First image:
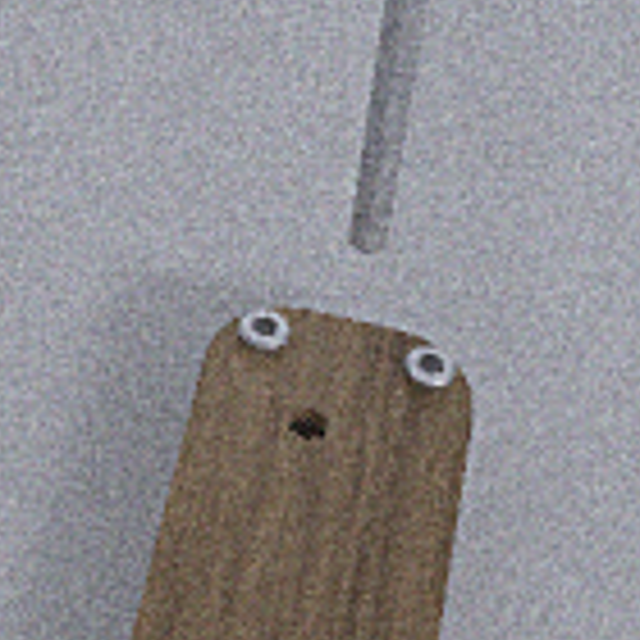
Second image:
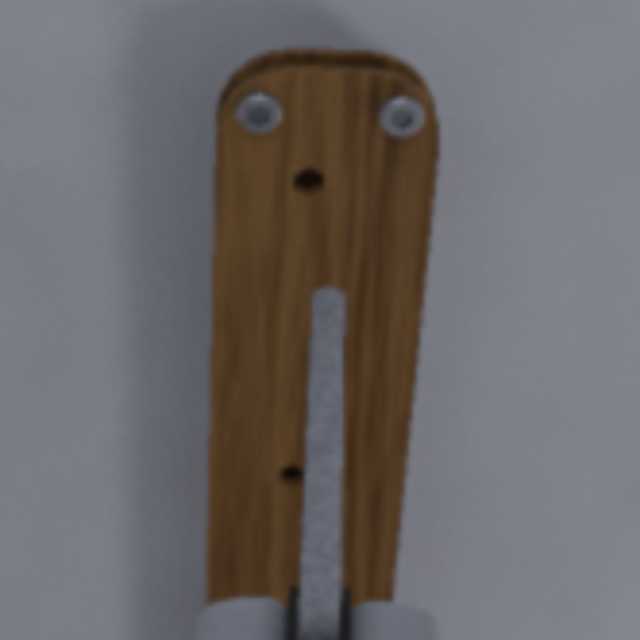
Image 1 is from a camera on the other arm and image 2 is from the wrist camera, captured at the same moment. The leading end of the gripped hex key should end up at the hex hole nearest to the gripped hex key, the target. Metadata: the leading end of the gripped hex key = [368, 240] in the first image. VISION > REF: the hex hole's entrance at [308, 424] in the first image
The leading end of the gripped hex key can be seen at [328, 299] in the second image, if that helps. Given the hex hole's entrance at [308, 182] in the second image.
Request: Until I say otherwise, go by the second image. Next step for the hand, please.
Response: Tilt the gripped hex key's rear end 3.9° to the right, pivoting on its leading end. Shift the gripped hex key 1.3 mm to the left and 0.7 mm away from the viewer. Then guide it straight in.
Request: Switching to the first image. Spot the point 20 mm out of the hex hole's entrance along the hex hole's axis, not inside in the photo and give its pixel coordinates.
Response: [341, 295]
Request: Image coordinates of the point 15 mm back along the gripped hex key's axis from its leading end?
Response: [386, 126]
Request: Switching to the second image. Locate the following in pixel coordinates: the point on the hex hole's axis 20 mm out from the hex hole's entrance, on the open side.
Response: [315, 269]
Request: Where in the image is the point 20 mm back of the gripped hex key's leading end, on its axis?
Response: [325, 414]
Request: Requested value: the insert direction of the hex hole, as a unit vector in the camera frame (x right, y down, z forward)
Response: [-0.04, -0.50, 0.87]
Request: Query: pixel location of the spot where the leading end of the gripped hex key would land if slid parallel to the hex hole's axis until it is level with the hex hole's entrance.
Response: [318, 176]
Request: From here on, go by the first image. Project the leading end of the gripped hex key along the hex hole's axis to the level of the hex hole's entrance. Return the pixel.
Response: [321, 420]
